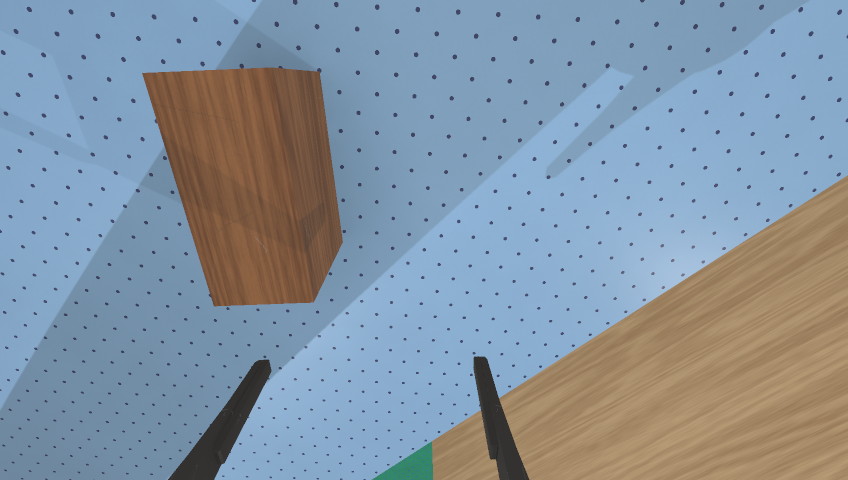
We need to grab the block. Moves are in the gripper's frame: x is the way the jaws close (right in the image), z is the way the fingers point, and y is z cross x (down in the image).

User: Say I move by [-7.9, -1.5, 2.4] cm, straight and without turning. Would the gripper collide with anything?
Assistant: Yes

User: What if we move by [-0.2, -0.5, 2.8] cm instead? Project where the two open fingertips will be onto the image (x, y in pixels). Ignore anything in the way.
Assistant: [290, 299] and [457, 296]

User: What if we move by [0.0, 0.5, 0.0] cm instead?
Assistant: [273, 376] and [472, 373]

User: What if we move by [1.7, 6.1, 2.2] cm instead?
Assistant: [358, 441] and [501, 439]

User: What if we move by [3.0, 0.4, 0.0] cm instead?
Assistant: [372, 374] and [571, 370]
